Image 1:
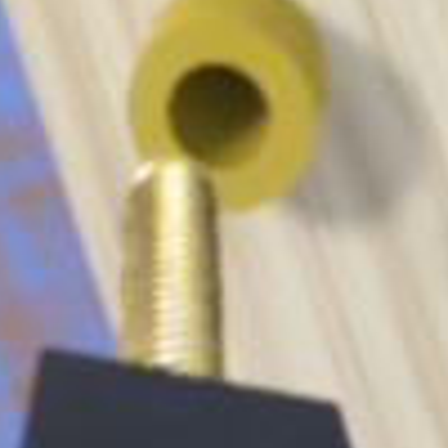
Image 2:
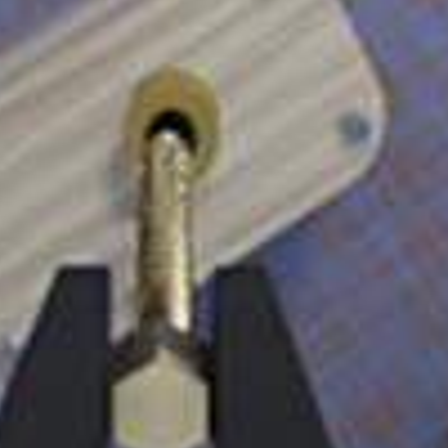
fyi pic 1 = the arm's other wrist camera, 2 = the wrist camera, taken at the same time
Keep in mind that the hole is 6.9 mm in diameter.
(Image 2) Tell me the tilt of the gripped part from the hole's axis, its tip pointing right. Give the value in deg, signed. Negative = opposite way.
-0.5
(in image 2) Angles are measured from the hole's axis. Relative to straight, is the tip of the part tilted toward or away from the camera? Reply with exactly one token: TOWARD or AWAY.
TOWARD
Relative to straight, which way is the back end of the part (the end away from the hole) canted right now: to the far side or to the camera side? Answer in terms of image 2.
Far side
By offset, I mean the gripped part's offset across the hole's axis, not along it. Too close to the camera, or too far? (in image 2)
Too close.
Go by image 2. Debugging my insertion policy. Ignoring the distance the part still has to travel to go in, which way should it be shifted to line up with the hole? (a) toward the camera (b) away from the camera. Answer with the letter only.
b
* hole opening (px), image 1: (218,116)
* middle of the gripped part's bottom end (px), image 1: (172,203)
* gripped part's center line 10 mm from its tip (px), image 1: (171,304)
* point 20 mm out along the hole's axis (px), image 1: (158,291)
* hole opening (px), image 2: (171,137)
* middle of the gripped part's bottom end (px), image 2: (165,158)
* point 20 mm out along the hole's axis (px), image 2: (169,203)
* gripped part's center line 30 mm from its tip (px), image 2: (161,340)
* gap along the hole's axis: 10 mm
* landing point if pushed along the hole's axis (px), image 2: (166,128)
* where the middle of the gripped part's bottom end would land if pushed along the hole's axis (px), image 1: (201,121)
